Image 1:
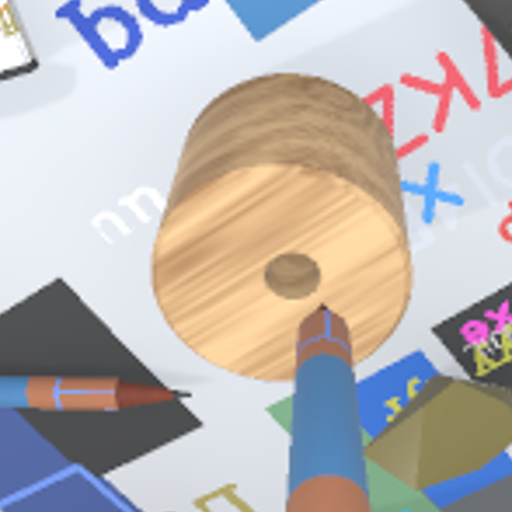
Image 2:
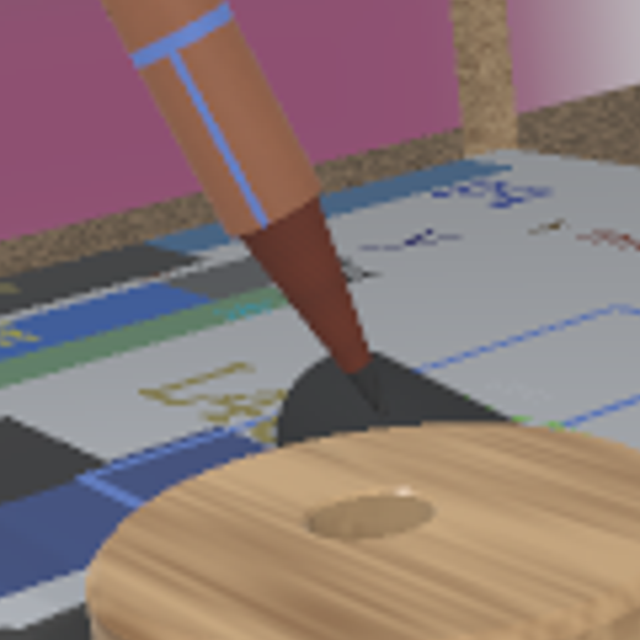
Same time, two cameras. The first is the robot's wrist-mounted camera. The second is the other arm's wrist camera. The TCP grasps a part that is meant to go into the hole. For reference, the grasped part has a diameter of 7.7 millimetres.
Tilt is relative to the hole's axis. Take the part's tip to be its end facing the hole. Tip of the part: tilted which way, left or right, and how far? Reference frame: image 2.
21° to the right

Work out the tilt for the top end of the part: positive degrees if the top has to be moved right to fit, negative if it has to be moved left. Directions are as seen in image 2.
+21°

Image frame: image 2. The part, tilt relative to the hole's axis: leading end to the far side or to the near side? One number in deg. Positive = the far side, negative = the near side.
-1

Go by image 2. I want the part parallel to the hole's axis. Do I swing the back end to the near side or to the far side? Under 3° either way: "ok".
ok

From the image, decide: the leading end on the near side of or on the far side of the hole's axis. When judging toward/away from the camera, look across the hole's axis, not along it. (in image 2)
Far side

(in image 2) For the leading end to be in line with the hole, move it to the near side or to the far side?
Near side
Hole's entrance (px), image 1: (293, 277)
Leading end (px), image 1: (322, 305)
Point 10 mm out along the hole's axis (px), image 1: (291, 312)
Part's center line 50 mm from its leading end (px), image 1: (325, 414)
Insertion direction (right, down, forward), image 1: [0.00, -0.38, 0.93]
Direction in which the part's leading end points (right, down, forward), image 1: [-0.02, -0.03, 1.00]
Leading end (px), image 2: (384, 415)
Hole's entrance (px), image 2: (370, 513)
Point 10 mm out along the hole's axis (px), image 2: (354, 382)
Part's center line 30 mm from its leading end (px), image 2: (190, 52)
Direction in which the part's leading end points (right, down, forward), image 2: [0.46, 0.85, 0.26]
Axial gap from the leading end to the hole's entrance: 5.7 mm
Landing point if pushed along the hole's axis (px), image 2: (392, 486)
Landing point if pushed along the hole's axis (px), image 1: (322, 286)

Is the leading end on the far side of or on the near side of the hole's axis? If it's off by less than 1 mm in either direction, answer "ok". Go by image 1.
Far side

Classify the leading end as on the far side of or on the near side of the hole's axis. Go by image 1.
Far side

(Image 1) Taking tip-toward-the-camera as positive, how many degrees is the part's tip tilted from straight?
-21 degrees

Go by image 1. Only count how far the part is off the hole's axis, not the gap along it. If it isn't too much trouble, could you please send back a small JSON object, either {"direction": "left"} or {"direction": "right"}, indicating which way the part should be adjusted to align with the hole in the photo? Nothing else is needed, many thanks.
{"direction": "left"}
